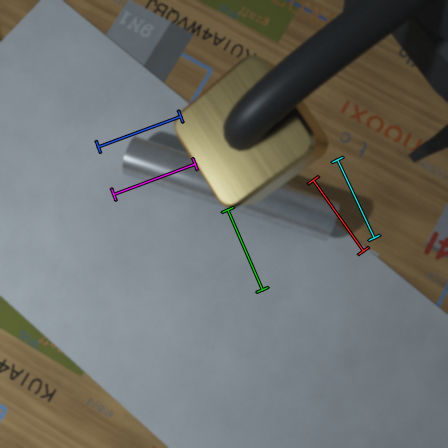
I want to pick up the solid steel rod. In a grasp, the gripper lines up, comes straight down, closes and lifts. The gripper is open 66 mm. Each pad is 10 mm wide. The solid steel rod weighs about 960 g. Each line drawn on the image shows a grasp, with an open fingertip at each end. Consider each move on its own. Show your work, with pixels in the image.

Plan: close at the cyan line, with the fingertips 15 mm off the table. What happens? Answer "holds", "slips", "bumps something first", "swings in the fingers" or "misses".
Open fingertips: [337, 159] and [374, 237]
Way in: clear.
Between the pads: nothing. They close 9 mm to the side of it.
Answer: misses

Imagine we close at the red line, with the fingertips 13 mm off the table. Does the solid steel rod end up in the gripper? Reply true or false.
Open fingertips: [313, 180] and [363, 251]
Way in: clear.
The fingers overlap it by 17 mm from their tips.
They meet a corner or a slope.
That's too steep for friction to hold.
Answer: false
